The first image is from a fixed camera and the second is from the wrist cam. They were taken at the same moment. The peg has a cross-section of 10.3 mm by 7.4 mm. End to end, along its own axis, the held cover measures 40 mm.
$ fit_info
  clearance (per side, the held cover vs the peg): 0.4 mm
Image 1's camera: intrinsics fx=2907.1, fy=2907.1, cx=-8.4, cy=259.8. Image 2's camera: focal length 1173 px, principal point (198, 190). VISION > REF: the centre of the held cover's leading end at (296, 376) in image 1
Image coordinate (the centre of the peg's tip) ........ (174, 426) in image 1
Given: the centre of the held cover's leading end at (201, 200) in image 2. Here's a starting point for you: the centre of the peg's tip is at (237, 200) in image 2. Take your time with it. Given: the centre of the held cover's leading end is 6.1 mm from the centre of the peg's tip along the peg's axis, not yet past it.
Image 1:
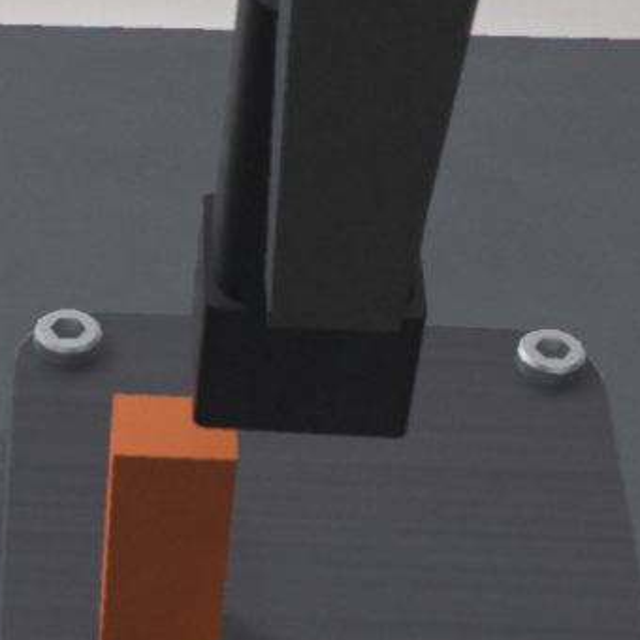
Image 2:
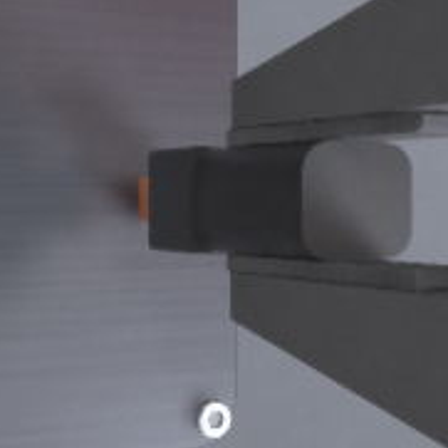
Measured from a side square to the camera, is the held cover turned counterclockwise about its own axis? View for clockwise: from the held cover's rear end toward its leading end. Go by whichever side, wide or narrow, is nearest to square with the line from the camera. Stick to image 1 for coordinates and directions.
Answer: Yes

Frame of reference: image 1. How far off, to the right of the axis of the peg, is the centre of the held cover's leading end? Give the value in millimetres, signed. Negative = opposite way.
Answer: +9.6

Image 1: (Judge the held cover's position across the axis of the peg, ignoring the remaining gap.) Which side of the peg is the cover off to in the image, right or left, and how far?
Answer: Right, 9.6 mm

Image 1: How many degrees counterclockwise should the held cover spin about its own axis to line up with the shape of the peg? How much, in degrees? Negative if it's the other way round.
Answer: 0.0

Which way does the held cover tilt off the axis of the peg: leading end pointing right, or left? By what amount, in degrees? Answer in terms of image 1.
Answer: Left, 0.9°

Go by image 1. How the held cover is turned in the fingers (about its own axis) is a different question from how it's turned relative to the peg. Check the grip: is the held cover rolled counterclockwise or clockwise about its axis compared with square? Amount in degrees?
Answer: 0.0°
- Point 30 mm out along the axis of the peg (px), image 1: (197, 138)
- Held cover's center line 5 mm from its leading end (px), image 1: (302, 330)
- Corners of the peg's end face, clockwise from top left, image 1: (113, 394), (235, 399), (237, 459), (112, 454)
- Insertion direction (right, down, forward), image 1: [-0.02, 0.77, 0.63]
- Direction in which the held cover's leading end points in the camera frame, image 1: [-0.03, 0.77, 0.63]
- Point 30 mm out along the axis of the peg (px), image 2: (349, 200)
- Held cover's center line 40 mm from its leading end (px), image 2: (357, 200)
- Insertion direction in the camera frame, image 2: [-0.47, 0.01, 0.88]
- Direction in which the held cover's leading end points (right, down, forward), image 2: [-0.45, 0.01, 0.89]
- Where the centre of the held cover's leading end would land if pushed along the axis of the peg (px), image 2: (182, 200)
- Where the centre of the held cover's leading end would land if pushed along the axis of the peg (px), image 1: (289, 431)

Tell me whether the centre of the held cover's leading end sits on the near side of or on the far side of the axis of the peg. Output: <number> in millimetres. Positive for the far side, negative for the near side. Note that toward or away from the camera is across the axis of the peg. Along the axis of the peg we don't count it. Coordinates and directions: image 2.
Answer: -9.6

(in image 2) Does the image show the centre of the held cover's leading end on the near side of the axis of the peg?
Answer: Yes

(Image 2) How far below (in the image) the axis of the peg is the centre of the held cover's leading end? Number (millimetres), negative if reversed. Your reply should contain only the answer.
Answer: 0.0

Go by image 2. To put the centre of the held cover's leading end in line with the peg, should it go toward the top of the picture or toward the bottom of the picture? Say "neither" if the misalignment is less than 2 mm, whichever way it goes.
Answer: neither

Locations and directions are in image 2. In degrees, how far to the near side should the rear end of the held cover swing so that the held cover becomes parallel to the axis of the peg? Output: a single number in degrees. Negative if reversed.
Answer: -0.9

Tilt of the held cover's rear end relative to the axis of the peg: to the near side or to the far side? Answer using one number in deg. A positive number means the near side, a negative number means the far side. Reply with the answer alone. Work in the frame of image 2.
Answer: +0.9
